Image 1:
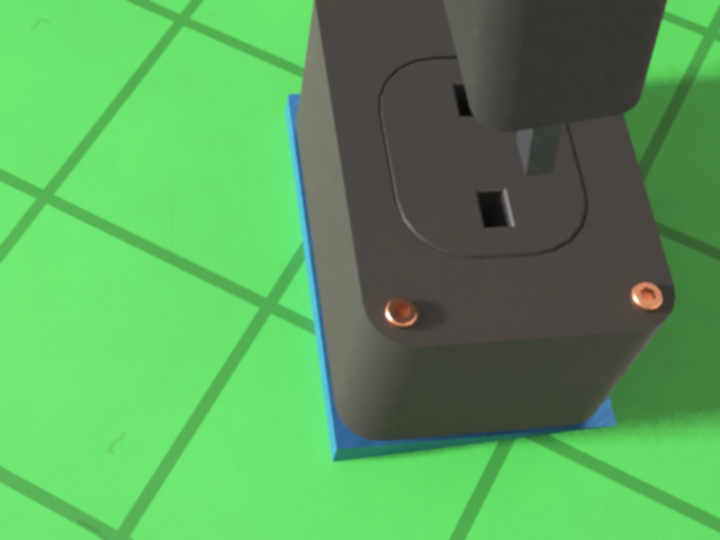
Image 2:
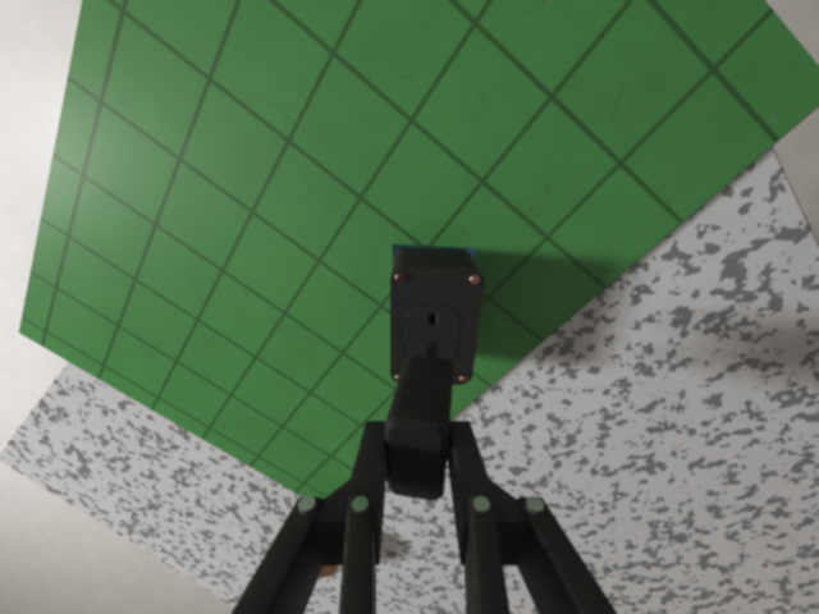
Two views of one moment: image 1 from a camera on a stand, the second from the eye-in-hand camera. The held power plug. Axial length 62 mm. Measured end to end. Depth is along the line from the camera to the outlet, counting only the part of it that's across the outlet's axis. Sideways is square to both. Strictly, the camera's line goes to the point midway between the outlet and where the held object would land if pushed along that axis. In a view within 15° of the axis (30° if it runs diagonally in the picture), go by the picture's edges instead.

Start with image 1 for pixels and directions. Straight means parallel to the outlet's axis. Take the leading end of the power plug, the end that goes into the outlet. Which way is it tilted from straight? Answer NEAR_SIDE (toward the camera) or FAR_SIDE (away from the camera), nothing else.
FAR_SIDE

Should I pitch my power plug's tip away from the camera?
No.

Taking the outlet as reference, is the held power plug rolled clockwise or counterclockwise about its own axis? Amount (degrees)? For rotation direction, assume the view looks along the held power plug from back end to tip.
1° counterclockwise

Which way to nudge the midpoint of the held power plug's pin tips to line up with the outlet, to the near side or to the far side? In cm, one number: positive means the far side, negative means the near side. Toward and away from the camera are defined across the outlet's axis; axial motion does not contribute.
0.5

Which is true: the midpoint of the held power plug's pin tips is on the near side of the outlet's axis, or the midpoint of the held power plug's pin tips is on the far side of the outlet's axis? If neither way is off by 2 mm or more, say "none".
Near side

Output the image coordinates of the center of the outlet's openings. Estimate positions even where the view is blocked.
(482, 151)

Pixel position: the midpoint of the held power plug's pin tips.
(517, 97)

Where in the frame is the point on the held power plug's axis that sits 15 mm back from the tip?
(525, 33)

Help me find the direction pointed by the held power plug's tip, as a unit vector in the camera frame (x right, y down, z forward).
[0.04, 0.47, 0.88]

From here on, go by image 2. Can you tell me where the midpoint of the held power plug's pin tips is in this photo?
(432, 365)

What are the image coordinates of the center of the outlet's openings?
(431, 336)

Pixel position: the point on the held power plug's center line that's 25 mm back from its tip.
(427, 397)

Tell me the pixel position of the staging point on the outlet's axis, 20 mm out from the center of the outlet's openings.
(433, 355)

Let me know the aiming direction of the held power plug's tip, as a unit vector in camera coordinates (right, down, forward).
[0.17, -0.42, 0.89]

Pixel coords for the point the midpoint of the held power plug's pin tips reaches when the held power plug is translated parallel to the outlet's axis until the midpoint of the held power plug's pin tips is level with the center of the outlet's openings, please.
(430, 344)

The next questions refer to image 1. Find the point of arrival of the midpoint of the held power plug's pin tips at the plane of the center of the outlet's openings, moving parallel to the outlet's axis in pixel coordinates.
(485, 178)
